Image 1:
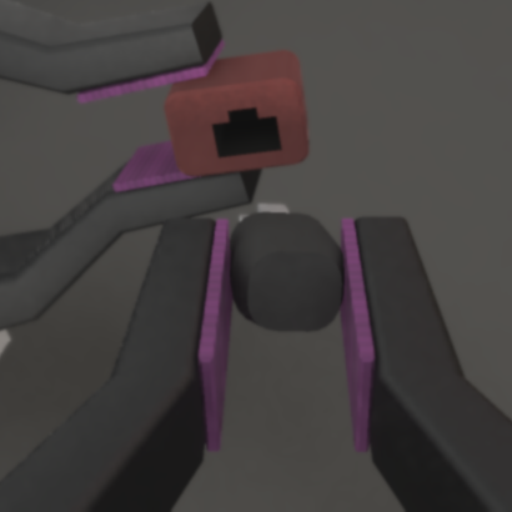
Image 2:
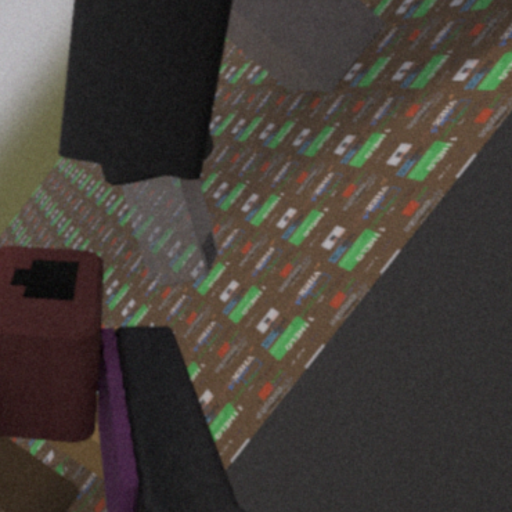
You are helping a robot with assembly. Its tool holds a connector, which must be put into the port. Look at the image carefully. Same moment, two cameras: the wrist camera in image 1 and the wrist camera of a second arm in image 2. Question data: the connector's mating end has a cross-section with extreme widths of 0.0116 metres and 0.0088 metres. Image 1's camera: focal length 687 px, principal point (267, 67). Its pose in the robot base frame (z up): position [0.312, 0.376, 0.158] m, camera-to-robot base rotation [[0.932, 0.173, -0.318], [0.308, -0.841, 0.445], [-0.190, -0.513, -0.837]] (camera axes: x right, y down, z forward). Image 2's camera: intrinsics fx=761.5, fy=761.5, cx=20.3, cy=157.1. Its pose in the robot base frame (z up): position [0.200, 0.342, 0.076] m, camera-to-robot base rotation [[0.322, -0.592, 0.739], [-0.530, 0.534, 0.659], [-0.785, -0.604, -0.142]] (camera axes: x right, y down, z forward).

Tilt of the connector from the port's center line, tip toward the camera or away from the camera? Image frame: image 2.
Toward
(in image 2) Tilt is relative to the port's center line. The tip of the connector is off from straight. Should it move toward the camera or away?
away
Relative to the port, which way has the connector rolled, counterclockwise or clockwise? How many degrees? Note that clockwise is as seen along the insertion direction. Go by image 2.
Clockwise, 13.0 degrees
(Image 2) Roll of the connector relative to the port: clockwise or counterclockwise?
Clockwise
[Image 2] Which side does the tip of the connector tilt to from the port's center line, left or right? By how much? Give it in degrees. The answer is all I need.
Right, 18.6 degrees
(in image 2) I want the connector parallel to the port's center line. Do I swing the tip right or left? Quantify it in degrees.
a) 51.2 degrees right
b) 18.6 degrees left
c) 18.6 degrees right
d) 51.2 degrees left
b
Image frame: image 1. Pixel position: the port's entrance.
(247, 137)
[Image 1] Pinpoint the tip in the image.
(269, 232)
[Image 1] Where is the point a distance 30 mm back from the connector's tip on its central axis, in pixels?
(290, 281)
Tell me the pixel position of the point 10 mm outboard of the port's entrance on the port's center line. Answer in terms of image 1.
(243, 163)
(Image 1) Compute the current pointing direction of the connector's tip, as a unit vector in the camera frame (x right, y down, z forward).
[-0.10, 0.00, 0.99]
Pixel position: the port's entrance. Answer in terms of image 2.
(52, 278)
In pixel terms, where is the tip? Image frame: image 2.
(190, 269)
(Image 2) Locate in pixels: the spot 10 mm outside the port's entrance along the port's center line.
(53, 214)
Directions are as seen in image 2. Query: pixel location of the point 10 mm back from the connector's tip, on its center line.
(171, 201)
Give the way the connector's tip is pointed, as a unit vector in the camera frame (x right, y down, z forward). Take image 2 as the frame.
[0.29, 0.95, 0.08]
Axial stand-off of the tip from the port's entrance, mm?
2.2 mm
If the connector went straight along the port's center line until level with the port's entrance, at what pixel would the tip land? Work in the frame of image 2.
(189, 283)
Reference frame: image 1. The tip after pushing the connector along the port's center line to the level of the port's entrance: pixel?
(269, 226)
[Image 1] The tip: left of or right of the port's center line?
Right
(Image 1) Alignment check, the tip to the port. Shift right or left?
Left
